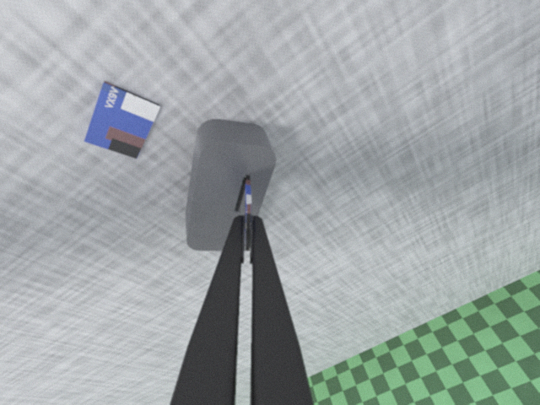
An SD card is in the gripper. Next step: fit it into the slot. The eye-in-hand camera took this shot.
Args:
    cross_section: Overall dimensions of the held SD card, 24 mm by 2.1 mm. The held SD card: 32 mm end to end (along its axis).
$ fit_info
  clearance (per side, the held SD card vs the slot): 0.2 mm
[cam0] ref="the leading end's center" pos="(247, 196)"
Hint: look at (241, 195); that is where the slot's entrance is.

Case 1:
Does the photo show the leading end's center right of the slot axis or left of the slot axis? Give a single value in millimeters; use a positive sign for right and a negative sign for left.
3
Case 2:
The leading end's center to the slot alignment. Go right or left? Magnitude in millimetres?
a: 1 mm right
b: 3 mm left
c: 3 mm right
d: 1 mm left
b
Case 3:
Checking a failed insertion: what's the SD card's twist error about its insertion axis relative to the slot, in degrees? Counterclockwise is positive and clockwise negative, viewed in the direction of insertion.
10°
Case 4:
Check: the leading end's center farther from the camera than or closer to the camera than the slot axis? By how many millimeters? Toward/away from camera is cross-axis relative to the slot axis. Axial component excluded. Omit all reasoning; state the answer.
Closer, 3 mm
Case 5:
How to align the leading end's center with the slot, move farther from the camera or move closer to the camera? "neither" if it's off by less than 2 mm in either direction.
Farther
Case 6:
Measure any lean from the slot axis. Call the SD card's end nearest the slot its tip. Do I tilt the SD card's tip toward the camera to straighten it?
Yes.
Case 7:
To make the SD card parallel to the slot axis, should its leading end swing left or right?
Left
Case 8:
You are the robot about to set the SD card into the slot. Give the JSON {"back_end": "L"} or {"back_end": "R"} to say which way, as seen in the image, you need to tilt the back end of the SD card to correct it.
{"back_end": "R"}
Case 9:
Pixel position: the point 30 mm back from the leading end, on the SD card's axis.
(248, 226)
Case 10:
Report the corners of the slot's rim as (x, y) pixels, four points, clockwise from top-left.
(244, 177), (248, 178), (239, 212), (234, 211)
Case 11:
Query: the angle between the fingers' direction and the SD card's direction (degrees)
18 deg
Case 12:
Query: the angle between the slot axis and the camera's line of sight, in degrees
43 deg
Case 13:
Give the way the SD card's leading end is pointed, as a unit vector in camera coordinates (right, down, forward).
[-0.08, -0.45, 0.89]
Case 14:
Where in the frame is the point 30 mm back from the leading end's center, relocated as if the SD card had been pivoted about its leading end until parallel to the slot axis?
(259, 240)
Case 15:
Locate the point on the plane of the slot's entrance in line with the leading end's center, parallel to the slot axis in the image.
(245, 190)
